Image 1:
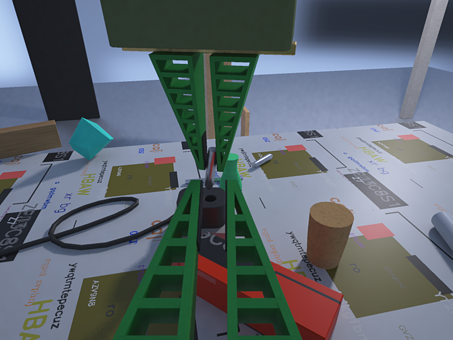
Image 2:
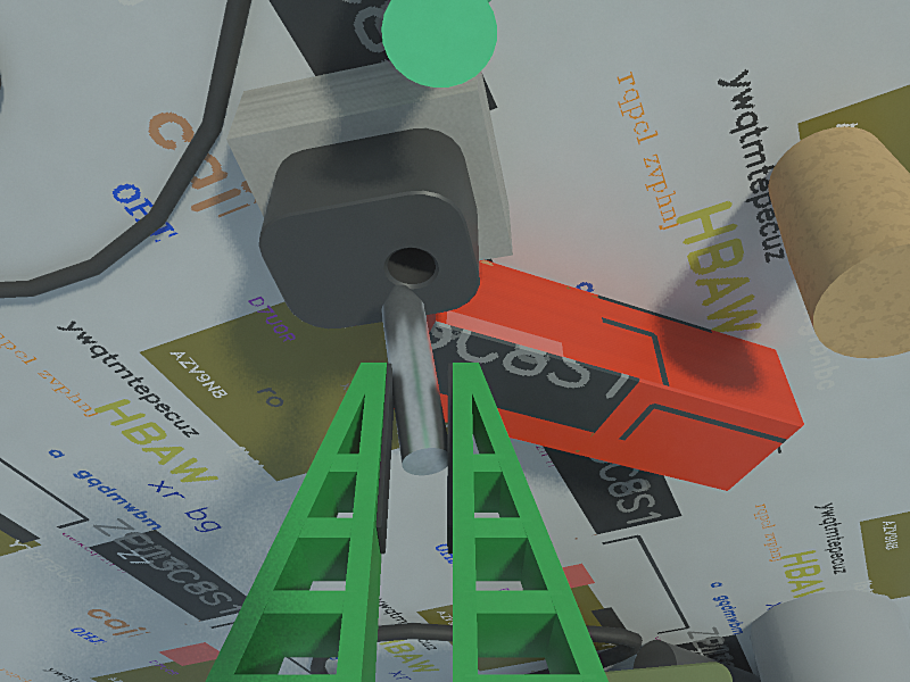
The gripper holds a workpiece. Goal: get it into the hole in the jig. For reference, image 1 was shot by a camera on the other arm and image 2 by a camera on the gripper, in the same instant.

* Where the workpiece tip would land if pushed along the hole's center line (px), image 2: (402, 262)
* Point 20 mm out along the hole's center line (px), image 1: (209, 176)
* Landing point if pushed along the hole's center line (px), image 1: (208, 196)
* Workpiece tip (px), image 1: (208, 188)

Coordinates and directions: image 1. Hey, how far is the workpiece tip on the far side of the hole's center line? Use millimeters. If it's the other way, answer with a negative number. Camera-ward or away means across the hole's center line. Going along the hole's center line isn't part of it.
+2.0
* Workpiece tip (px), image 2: (400, 291)

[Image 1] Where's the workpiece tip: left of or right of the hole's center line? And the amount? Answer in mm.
1.2 mm left

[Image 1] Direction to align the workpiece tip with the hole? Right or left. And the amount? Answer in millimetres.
1.2 mm right
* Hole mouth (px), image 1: (210, 198)
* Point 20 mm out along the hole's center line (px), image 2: (407, 345)

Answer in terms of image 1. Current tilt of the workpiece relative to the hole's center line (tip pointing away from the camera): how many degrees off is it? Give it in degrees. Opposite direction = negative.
+6

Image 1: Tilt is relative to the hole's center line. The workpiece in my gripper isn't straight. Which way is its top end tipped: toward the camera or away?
Toward the camera.
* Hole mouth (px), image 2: (411, 268)
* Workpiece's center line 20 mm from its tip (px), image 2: (413, 377)

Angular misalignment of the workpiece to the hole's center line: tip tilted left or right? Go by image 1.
Left
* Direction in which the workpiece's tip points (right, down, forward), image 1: [-0.13, 0.82, 0.55]
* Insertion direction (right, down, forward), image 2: [0.00, -0.72, 0.69]

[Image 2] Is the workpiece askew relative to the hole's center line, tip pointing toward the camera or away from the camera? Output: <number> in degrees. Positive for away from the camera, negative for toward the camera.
-2

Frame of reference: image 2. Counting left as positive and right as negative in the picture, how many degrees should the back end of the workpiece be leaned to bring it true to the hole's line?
9°
